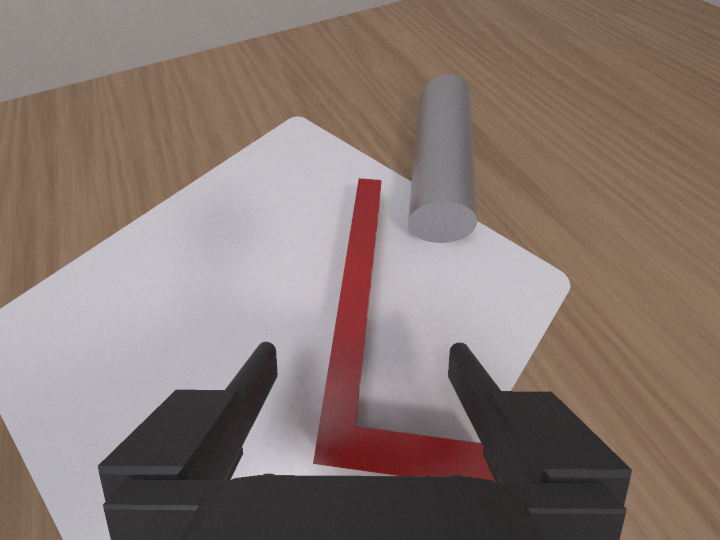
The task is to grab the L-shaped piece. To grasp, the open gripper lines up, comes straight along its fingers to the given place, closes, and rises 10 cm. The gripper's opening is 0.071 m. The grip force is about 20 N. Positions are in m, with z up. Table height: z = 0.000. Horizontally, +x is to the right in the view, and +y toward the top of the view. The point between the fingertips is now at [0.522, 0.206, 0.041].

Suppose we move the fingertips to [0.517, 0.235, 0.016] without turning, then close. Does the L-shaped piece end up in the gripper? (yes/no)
yes
